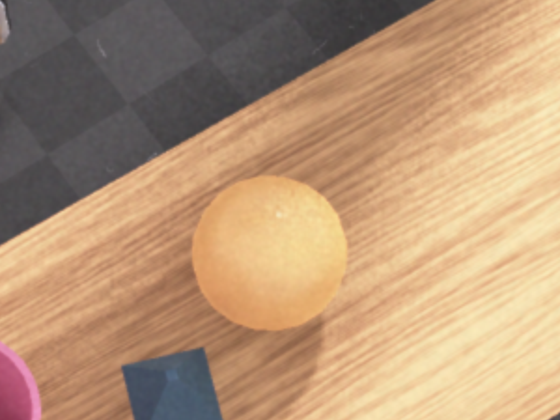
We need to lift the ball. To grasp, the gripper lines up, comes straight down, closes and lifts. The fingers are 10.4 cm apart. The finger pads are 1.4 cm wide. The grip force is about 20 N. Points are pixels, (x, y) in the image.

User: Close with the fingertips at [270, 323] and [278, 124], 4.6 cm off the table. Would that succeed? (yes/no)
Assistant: yes
